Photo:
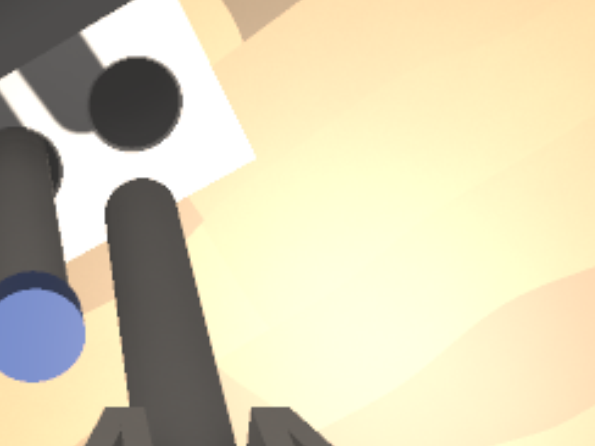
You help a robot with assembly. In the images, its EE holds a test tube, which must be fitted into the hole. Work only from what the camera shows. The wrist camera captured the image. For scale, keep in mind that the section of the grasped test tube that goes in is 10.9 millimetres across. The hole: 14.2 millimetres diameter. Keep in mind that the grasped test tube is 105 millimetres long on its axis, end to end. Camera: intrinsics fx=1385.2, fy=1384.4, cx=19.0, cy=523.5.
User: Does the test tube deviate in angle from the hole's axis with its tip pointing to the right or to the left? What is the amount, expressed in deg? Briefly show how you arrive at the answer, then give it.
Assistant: Tip at (140, 210)
50 mm back along its center line: (170, 367)
If it were straight, that would be at (187, 366)
The difference has a component of 16.6 px to the left
At about 8.39 px/mm, that's 16.6 / 8.39 = 2.0 mm
Its tail end leans asin(2.0 / 50) = 2° that way, so its tip points to the right
So: right, 2 deg

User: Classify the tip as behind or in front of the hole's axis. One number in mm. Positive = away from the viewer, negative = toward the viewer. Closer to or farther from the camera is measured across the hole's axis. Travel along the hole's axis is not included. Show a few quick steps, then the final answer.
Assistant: Tip at (140, 210), hole at (134, 105)
Gap along the axis ≈ 18.1 mm
Pushed straight in, it lands at (127, 168)
Its miss has a component of 57.0 px away from the viewer
Scale that way ≈ 6.08 px/mm
Offset = 57.0 / 6.08 = 9.4 mm
So: 9.4

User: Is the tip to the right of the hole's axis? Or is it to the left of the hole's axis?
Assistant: left
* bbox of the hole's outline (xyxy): [89, 59, 179, 148]
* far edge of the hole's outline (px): (147, 146)
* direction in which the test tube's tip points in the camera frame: [0.00, -0.57, 0.82]
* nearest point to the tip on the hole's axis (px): (148, 143)
